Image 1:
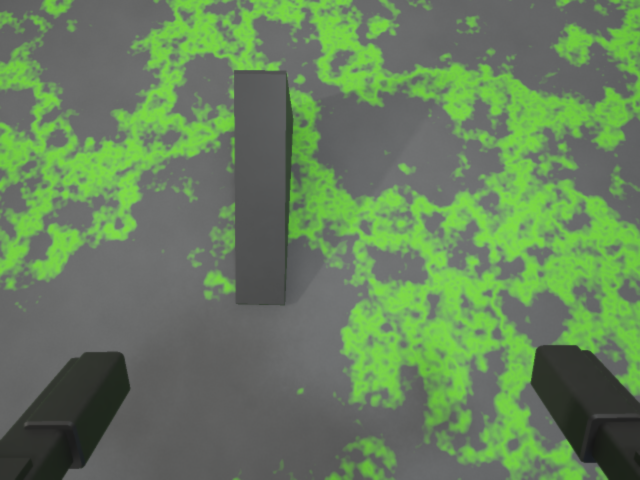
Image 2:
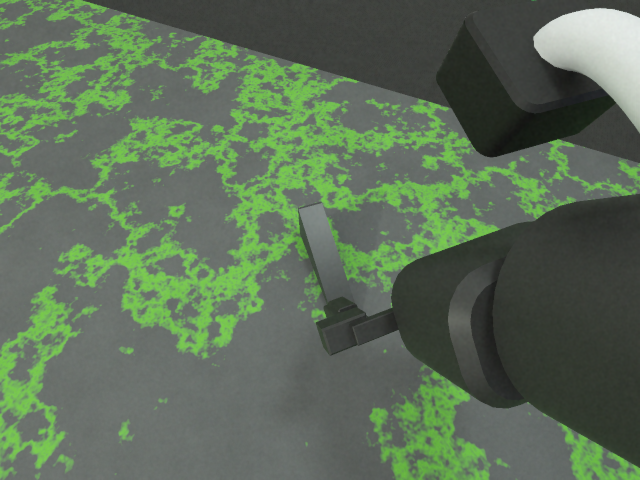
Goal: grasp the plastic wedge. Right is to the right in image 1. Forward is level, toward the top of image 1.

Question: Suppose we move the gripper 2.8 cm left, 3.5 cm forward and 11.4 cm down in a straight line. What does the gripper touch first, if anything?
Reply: The table
